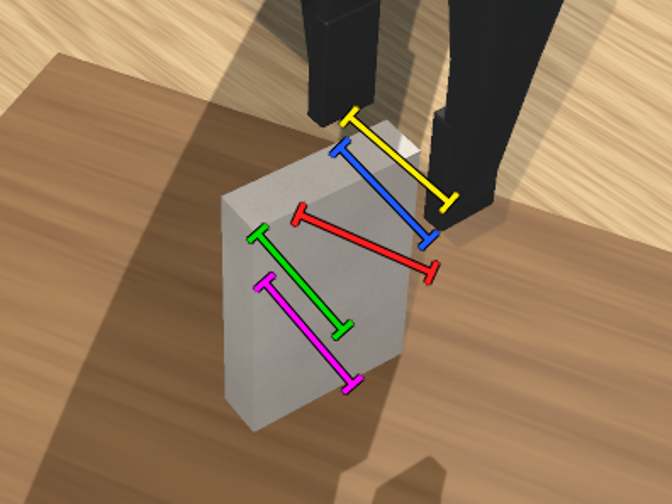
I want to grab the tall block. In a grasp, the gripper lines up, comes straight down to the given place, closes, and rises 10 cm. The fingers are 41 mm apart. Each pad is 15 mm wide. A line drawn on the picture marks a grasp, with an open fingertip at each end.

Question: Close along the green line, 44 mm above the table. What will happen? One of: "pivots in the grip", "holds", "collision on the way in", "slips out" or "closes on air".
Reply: holds
